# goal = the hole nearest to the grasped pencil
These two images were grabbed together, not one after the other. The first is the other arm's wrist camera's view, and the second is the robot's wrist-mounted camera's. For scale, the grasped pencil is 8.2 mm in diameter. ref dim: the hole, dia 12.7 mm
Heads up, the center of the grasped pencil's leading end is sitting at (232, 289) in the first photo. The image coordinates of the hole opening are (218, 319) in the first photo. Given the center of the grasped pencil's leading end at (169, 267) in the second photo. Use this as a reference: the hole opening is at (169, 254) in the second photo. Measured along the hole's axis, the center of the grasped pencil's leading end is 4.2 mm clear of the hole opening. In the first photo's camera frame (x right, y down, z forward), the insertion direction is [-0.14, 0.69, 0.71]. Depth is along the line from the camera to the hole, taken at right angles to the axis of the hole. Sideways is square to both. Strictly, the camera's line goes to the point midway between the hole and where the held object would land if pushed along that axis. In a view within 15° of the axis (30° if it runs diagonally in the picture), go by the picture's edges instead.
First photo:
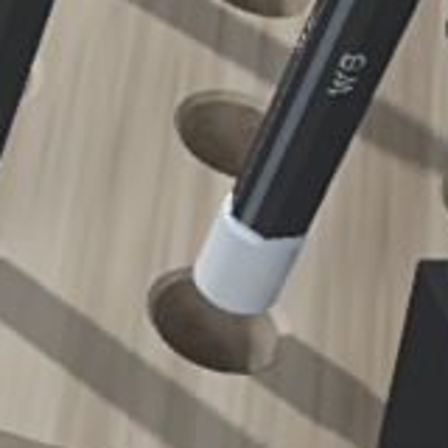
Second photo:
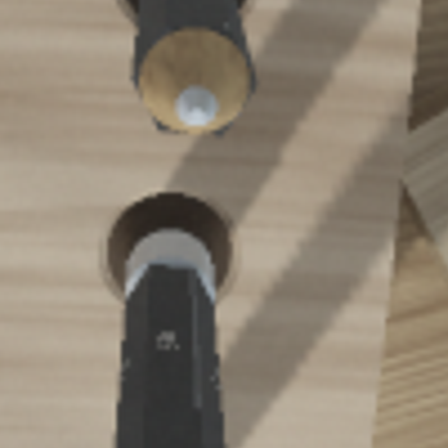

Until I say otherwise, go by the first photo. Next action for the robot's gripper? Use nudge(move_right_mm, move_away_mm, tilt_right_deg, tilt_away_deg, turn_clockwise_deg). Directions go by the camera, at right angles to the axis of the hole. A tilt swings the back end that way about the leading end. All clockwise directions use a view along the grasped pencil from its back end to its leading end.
nudge(0.0, 0.0, 0, 0, 0)
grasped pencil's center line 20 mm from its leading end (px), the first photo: (303, 136)
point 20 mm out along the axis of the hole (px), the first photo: (287, 170)
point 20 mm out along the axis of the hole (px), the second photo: (169, 320)
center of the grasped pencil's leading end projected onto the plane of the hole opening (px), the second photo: (169, 254)
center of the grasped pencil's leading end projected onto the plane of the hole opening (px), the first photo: (218, 319)
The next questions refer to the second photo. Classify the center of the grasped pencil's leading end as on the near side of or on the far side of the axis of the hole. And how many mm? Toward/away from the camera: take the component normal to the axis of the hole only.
0.0 mm
